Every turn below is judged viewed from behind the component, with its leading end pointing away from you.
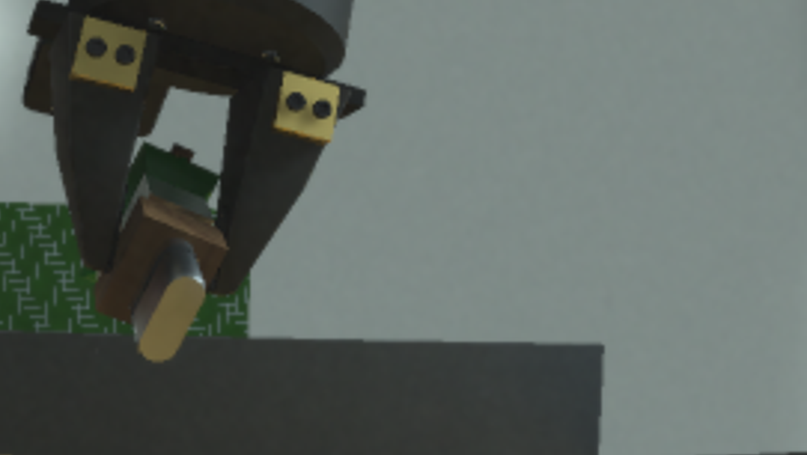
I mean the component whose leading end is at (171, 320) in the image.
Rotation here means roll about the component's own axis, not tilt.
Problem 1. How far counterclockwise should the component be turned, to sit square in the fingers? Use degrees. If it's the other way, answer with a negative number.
-10
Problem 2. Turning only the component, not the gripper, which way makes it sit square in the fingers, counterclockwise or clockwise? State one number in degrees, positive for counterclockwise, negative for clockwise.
-10
